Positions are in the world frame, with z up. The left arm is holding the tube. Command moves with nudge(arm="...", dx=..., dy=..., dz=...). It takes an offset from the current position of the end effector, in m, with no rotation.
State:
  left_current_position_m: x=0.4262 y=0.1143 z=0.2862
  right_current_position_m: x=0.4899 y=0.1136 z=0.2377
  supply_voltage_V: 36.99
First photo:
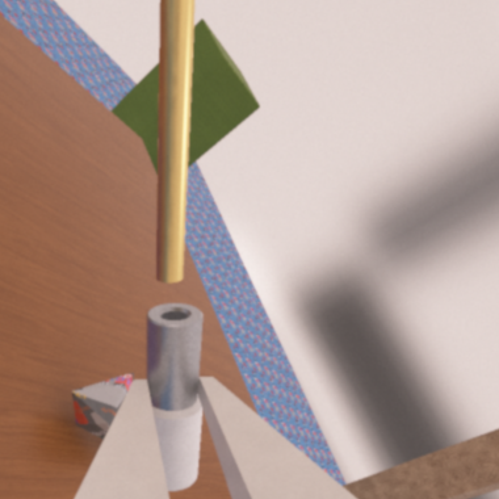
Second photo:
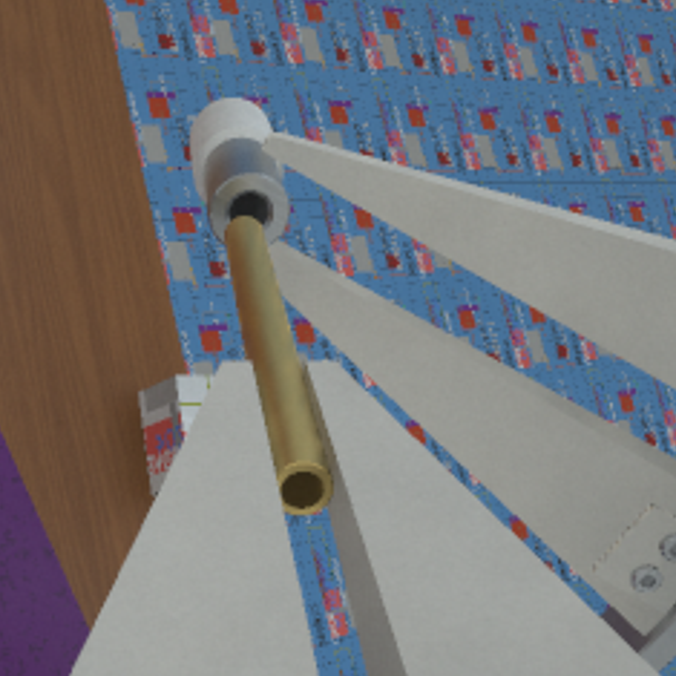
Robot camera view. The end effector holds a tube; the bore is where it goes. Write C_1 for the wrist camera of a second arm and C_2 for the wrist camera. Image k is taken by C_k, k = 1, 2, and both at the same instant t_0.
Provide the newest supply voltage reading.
36.99 V
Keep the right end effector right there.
nudge(arm="right", dx=0.0000, dy=0.0000, dz=0.0000)
